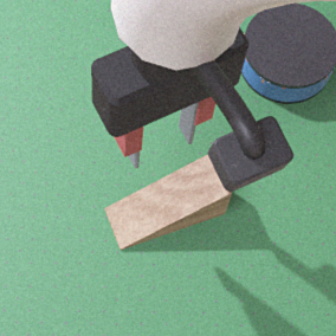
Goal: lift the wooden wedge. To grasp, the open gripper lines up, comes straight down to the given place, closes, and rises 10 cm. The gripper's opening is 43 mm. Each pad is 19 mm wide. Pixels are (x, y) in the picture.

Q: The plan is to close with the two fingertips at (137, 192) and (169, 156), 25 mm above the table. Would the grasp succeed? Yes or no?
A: No
